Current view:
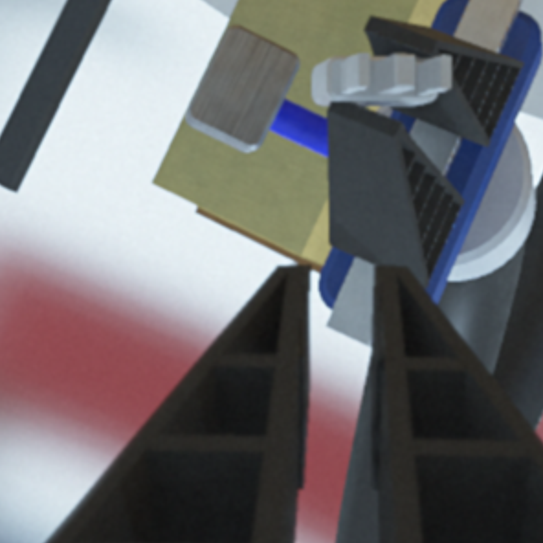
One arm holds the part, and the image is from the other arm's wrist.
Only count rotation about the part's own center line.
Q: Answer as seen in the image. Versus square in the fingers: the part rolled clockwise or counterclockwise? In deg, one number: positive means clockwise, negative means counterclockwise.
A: -25
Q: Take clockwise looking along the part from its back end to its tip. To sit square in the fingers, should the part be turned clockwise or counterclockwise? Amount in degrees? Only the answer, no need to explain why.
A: 25° counterclockwise
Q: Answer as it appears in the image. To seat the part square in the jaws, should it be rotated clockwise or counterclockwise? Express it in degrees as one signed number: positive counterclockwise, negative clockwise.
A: -25
